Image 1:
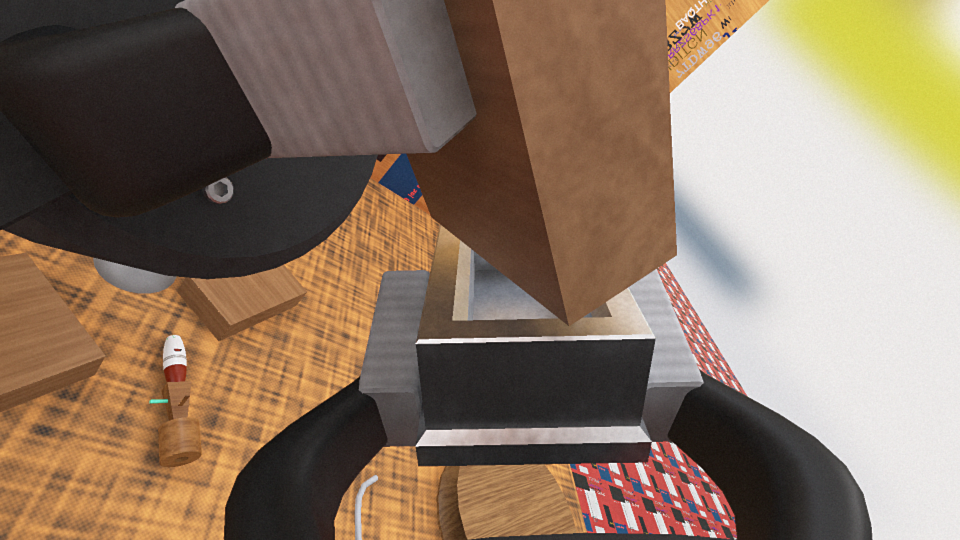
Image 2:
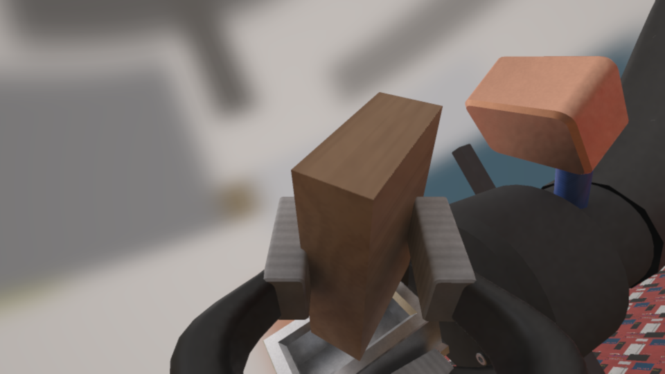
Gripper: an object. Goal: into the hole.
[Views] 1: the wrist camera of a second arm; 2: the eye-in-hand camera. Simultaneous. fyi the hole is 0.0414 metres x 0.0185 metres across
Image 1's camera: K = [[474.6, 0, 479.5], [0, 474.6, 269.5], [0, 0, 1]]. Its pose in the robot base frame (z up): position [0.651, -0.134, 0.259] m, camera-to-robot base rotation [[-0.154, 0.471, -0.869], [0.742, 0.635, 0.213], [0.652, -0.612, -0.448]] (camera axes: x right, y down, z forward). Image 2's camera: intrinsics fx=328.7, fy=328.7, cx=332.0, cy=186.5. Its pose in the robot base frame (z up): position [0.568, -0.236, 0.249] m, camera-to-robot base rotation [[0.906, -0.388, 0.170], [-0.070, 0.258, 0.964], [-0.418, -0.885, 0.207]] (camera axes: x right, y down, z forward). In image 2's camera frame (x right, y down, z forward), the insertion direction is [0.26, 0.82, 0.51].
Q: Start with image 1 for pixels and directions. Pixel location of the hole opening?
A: (520,248)
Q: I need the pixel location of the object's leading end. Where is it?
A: (532,233)
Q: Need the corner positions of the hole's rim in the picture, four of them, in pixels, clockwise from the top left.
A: (472,209), (555,207), (594,309), (466,312)
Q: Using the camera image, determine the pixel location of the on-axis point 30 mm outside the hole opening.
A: (522,71)
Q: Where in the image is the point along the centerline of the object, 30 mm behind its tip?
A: (479,28)
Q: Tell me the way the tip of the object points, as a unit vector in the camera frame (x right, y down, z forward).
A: [0.27, 0.78, 0.57]
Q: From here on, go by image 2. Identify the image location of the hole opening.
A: (346,327)
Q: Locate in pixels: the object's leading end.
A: (364,295)
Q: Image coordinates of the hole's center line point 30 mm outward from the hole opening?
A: (323,268)
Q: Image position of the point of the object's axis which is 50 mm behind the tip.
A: (372,187)
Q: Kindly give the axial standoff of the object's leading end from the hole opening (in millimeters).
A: 7.6 mm
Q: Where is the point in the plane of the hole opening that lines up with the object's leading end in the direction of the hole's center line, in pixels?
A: (368,309)
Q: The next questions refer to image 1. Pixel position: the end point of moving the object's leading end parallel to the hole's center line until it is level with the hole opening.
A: (531,275)
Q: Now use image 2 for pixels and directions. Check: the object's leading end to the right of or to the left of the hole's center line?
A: Right
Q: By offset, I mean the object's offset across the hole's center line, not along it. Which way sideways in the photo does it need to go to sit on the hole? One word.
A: left
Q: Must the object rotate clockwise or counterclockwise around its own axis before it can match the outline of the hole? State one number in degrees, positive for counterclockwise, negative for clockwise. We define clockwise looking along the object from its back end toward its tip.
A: -29
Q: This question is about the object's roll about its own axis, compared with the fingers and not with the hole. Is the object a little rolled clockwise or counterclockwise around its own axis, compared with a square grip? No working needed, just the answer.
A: Clockwise
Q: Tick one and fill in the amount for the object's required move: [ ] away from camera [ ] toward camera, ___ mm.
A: Toward camera, 3.8 mm
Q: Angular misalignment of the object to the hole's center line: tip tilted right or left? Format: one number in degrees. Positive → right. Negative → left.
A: -11
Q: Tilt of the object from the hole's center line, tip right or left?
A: Left
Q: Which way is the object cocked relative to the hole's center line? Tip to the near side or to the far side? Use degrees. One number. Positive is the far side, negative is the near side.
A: 12
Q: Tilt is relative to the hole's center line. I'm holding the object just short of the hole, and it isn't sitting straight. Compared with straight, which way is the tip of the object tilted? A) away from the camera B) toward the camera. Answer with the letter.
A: A
